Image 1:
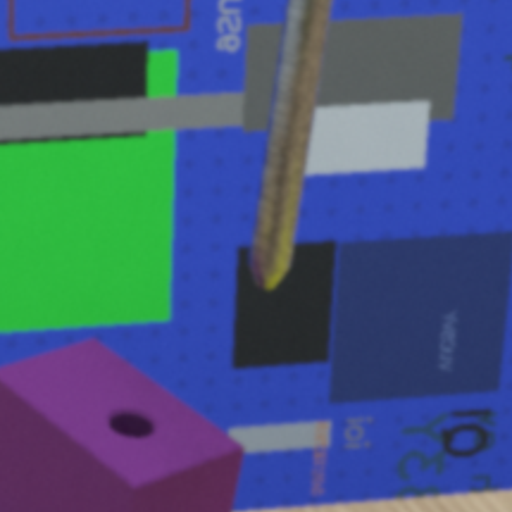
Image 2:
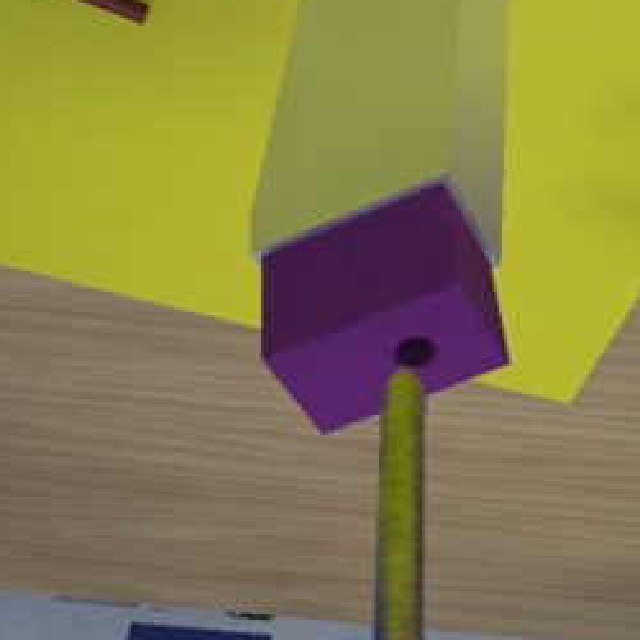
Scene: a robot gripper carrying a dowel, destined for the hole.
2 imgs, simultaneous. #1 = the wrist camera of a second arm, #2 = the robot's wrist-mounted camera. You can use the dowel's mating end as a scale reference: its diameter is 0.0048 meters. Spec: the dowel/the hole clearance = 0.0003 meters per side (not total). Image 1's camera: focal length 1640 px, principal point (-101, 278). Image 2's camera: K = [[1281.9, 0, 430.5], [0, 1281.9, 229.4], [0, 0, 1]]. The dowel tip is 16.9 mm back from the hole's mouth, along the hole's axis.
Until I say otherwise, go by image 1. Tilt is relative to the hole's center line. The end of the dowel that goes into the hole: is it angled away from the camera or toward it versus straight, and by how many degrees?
Toward the camera, 5°

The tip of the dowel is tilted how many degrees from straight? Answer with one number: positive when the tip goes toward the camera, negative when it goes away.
+5°

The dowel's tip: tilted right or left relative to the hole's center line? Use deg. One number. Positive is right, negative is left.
+2

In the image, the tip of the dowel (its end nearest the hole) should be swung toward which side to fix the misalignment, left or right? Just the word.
left

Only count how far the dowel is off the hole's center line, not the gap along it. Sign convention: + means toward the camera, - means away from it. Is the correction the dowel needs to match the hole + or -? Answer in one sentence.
The correction is +.

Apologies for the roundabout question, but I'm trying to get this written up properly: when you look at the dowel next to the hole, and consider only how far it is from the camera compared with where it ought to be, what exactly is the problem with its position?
It's too far from the camera

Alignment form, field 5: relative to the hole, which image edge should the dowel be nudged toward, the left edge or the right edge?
Left edge
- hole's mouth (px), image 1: (132, 422)
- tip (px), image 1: (265, 285)
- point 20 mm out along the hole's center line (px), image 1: (156, 276)
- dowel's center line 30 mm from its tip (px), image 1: (304, 36)
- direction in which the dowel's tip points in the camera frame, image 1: [-0.05, 0.92, 0.39]
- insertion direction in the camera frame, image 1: [-0.07, 0.87, 0.48]
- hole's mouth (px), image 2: (415, 354)
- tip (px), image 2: (404, 373)
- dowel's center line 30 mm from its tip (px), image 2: (399, 608)
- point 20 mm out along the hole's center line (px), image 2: (431, 477)
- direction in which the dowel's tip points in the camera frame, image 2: [0.00, -0.65, 0.76]
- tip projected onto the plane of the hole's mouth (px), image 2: (392, 271)
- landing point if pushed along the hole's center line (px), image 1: (241, 405)
